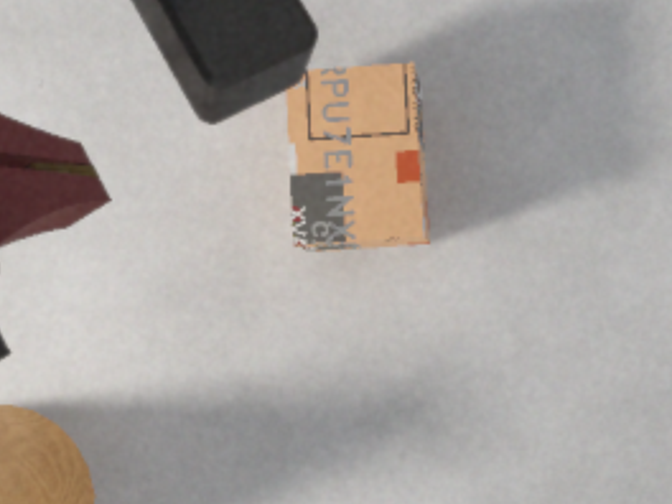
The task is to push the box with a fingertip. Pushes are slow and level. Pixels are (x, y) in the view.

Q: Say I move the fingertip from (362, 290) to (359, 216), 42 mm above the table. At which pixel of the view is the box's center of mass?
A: (360, 160)

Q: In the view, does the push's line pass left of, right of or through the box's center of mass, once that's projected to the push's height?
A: Through it

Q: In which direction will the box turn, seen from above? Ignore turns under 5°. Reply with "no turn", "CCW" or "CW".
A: no turn
